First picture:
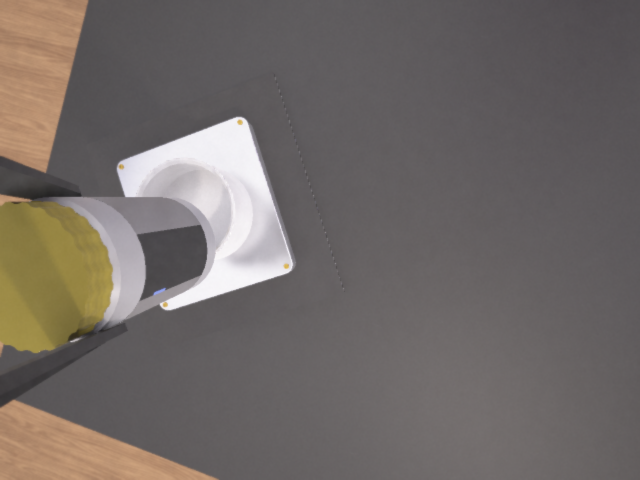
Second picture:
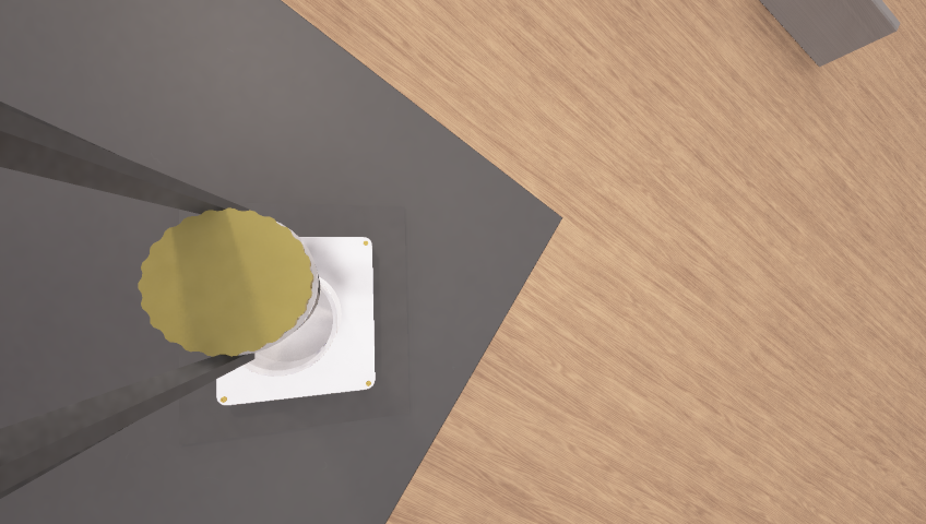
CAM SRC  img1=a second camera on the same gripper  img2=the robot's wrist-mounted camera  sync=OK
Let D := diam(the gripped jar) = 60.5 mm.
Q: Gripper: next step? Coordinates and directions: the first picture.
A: Swing the gripped jar's tail end 5 deg up in the image and 4 deg towards the camera, pivoting on its leading end. Shift the gripped jar 22.4 mm up in the image and 8.3 mm away from the camera. Then push it straight in.
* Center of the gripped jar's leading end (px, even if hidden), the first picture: (173, 244)
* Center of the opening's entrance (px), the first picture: (183, 211)
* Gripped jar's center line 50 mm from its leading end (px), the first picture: (114, 258)
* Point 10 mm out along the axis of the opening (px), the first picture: (175, 210)
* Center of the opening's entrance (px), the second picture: (281, 322)
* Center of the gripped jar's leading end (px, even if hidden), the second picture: (269, 290)
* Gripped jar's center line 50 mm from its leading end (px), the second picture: (255, 286)
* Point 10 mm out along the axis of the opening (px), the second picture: (278, 323)
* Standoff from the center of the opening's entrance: 28.6 mm
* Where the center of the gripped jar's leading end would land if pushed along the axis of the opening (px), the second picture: (280, 288)
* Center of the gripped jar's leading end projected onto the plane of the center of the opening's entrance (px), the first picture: (194, 243)
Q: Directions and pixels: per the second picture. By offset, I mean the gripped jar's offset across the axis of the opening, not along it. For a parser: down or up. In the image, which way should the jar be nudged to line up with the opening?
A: down
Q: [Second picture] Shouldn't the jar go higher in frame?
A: No
